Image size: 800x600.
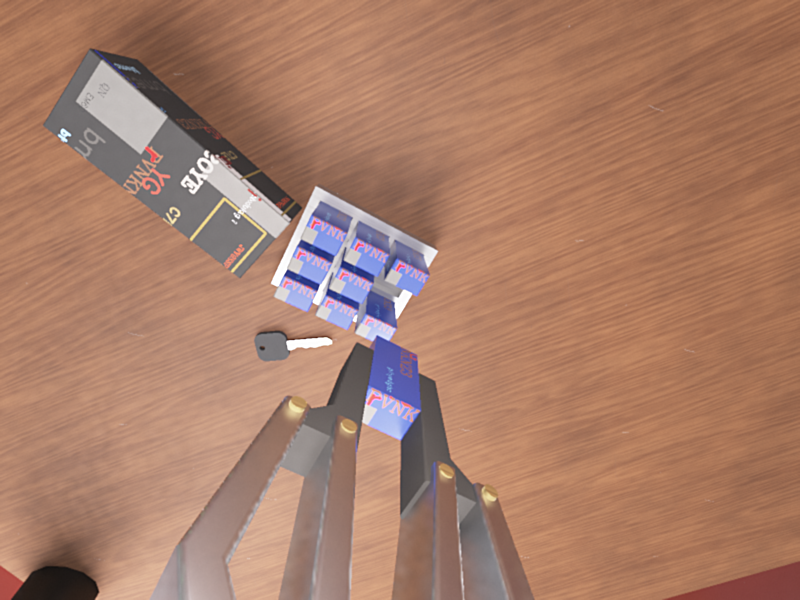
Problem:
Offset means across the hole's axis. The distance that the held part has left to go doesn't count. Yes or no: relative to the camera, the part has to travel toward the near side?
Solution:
Yes
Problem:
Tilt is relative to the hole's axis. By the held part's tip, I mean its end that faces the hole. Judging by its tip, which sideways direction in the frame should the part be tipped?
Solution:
Left
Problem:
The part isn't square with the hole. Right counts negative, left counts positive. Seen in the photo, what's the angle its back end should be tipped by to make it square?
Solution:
-3°
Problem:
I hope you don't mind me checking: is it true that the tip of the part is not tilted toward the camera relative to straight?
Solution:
Yes
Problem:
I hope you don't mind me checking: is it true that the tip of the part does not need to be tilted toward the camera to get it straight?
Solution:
No
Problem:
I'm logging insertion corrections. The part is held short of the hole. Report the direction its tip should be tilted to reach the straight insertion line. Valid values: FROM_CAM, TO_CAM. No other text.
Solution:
TO_CAM
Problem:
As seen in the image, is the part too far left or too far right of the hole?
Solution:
Too far left
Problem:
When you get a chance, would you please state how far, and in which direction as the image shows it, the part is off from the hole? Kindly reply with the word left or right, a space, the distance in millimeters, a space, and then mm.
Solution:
left 2 mm
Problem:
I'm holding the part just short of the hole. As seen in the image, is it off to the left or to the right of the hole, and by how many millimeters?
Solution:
To the left, 2 mm
